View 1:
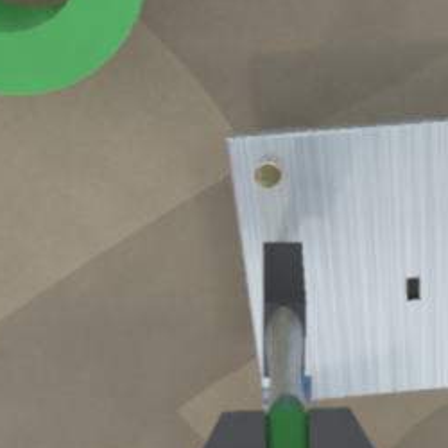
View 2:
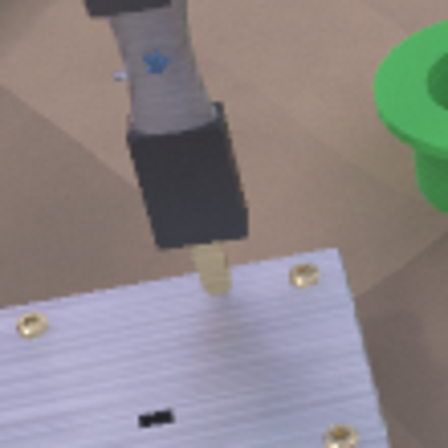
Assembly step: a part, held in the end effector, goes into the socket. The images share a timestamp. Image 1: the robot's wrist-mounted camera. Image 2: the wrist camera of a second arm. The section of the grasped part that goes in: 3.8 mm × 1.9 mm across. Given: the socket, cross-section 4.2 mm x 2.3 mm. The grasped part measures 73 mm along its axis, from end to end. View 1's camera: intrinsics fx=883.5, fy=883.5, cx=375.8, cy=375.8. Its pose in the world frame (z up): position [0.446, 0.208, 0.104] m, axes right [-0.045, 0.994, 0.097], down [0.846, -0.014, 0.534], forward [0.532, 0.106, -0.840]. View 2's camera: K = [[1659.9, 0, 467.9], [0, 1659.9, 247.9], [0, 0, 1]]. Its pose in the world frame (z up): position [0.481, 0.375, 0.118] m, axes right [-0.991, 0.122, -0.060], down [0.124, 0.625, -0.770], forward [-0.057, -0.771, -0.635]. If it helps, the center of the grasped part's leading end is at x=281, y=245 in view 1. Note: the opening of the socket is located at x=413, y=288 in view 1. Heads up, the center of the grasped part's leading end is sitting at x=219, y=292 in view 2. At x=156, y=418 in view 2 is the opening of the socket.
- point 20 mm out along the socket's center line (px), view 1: x=431, y=352
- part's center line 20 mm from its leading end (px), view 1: x=283, y=311
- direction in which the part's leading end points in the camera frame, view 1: [-0.10, -0.57, 0.82]
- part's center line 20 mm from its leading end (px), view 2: x=188, y=171
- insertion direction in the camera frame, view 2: [0.06, 0.77, 0.63]
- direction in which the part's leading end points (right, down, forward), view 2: [0.10, 0.76, 0.64]
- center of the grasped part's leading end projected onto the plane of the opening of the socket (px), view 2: x=220, y=297
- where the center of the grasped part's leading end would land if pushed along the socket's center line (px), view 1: x=281, y=243
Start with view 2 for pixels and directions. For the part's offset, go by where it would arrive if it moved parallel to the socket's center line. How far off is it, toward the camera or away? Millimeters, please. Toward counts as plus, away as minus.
-20 mm
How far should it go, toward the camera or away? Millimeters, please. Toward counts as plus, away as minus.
+20 mm
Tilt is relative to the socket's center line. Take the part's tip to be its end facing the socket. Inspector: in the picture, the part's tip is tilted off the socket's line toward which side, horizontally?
Right
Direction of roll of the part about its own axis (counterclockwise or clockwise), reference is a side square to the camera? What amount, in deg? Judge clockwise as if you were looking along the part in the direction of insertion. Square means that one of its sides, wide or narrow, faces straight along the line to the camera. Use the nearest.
Hard to tell from this view: somewhere between 46° clockwise and 2° clockwise. A closer look or another angle would help.
